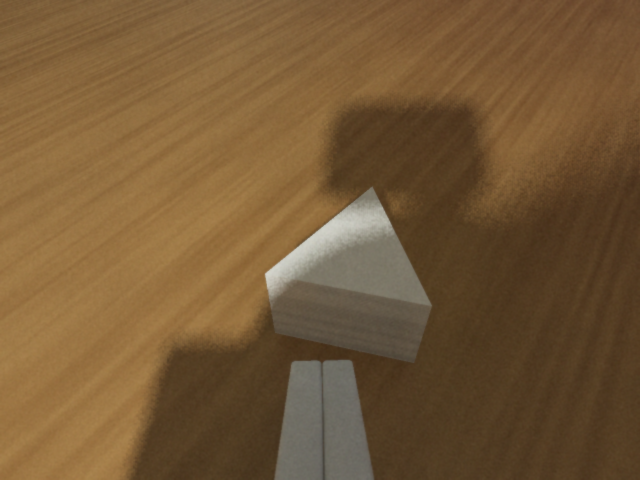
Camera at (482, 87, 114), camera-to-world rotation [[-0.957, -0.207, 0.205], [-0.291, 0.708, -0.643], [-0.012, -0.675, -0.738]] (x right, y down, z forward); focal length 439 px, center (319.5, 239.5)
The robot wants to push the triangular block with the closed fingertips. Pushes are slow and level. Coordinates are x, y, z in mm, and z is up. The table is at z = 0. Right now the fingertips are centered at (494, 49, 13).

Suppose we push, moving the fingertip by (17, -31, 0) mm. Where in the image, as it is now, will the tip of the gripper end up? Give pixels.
(297, 287)

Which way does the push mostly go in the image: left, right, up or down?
up

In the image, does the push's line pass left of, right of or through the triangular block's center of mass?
Left of it

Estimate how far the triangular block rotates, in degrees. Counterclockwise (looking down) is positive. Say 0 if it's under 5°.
-39
